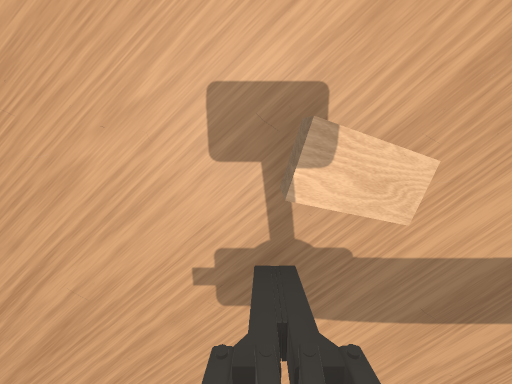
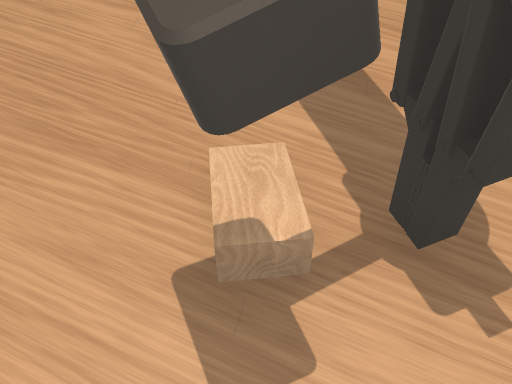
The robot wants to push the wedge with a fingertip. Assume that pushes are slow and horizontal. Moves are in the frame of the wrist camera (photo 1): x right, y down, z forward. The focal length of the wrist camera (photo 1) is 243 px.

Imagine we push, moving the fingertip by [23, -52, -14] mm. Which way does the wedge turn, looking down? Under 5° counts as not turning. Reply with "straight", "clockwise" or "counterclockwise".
clockwise

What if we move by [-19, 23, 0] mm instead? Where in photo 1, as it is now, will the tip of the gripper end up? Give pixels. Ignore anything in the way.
[242, 320]

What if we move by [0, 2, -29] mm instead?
[279, 307]
